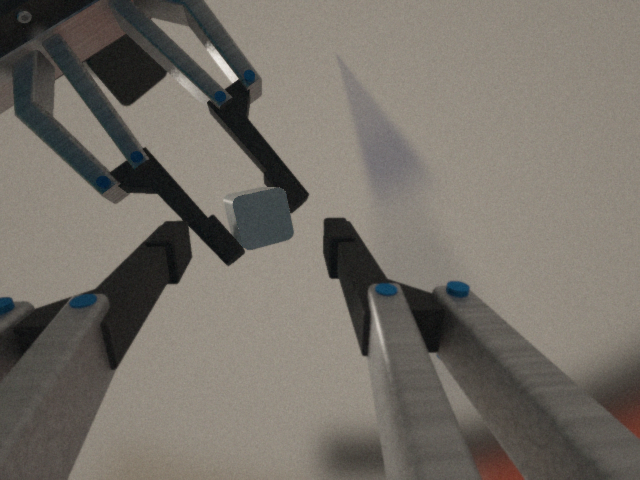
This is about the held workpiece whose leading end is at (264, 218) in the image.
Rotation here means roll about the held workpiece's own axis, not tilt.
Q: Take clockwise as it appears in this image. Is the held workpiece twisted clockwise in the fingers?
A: Yes
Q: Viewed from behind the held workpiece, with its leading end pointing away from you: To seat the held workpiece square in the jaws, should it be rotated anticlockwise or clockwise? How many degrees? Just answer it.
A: 26° clockwise
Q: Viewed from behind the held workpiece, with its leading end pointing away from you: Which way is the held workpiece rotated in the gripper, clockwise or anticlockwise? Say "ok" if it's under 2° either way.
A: Anticlockwise
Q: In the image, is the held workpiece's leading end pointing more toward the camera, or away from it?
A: Toward
